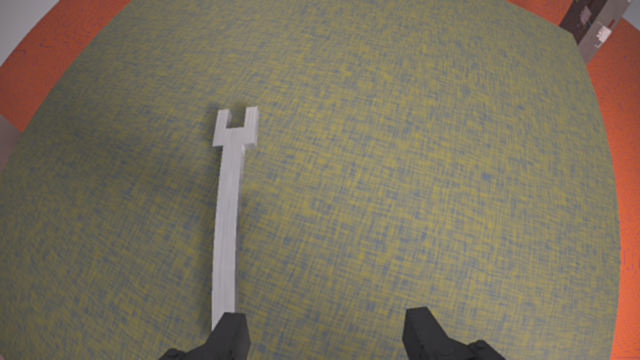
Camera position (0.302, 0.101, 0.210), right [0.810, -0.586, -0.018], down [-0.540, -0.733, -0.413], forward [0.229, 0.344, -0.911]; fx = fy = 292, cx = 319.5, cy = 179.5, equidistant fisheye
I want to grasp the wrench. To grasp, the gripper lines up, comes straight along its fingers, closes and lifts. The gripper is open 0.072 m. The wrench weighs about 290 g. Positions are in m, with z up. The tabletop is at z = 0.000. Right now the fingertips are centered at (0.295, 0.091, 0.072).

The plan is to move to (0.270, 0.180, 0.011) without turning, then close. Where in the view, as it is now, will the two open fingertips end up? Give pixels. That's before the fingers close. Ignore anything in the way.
(182, 235) and (273, 237)

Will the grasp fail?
No.

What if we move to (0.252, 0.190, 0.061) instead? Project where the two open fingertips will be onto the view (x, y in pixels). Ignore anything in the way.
(121, 218) and (222, 220)

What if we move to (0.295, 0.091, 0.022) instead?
(268, 323) and (383, 319)

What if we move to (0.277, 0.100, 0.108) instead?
(173, 337) and (373, 345)

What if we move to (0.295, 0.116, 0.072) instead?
(220, 285) and (372, 284)
